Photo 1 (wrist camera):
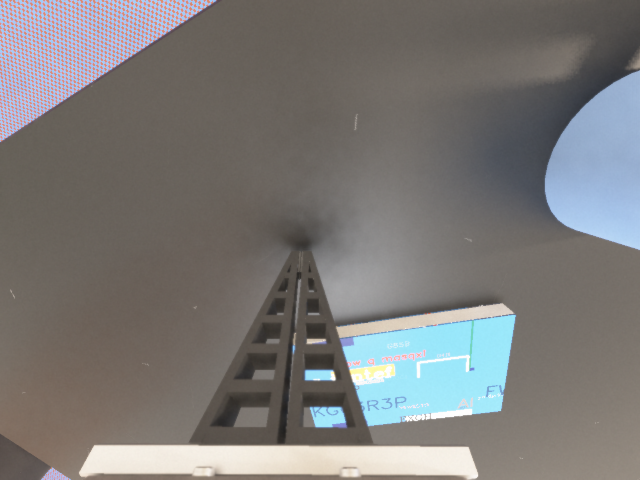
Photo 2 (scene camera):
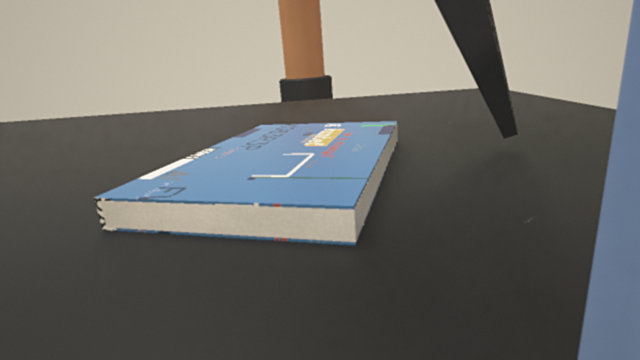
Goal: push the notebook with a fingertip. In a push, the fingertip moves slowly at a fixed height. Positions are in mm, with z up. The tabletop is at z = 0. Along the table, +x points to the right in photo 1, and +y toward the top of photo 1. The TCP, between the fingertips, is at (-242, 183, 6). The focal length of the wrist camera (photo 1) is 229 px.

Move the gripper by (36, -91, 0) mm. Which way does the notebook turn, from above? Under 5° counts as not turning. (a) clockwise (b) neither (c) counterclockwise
c

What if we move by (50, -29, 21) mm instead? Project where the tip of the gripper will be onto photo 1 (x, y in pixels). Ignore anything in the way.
(400, 327)
